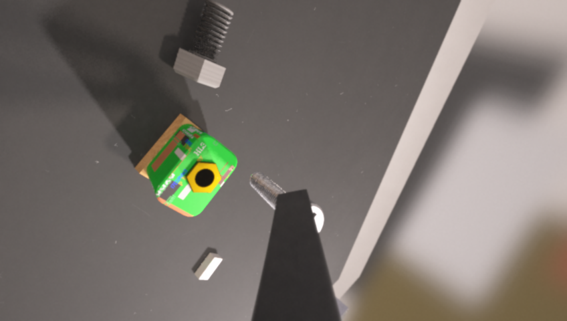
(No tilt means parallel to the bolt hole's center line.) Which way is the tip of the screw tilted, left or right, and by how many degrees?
Right, 5 degrees
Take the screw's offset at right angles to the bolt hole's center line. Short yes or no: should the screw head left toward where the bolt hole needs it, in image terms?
Yes
